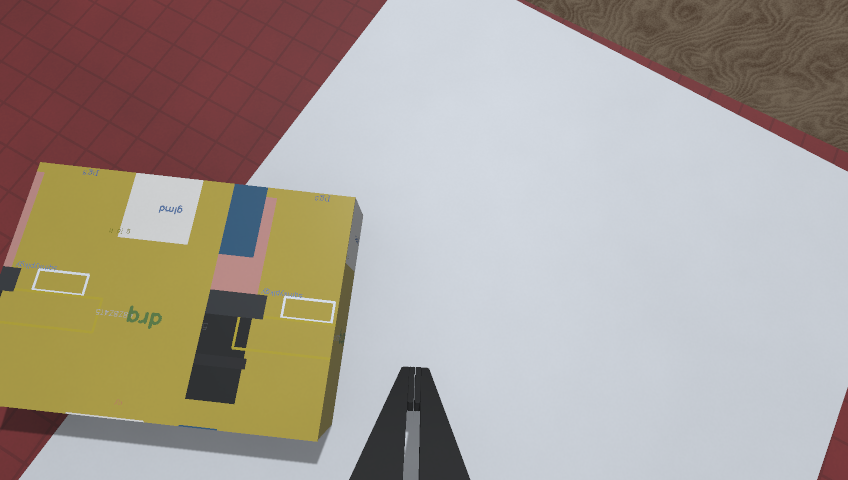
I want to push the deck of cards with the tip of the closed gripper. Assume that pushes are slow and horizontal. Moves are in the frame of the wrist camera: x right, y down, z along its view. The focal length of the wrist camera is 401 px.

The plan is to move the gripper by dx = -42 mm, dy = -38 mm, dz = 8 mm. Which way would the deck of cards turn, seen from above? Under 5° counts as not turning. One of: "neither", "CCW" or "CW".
CCW

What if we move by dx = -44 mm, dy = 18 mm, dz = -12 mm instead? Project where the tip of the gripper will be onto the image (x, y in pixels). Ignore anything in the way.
(261, 448)

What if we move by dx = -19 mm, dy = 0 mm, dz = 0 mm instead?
(355, 371)

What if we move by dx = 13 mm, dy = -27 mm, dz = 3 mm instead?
(455, 285)

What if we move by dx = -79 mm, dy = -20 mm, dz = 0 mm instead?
(162, 306)
